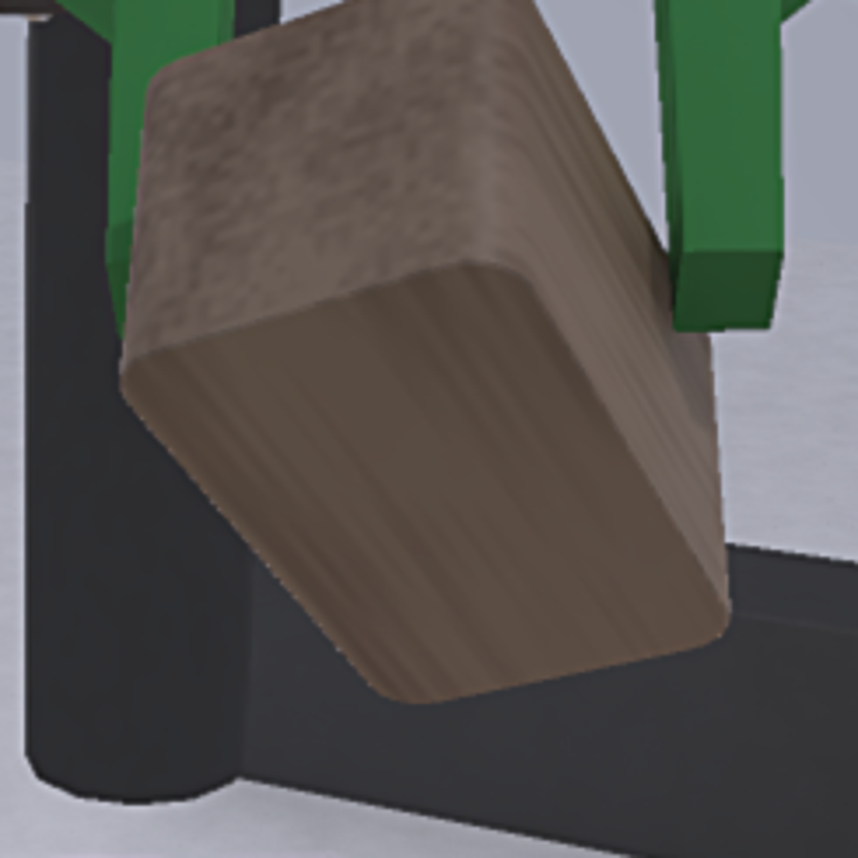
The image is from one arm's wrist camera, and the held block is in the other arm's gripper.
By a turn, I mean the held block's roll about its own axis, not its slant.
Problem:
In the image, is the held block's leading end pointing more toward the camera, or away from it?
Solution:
Toward
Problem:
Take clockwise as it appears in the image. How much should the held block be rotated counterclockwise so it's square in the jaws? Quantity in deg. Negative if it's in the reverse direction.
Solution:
-22.8
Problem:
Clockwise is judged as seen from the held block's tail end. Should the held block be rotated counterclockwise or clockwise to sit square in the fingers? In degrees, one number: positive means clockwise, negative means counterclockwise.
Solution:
-22.8
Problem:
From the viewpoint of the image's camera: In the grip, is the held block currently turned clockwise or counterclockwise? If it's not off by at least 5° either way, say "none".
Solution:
Counterclockwise
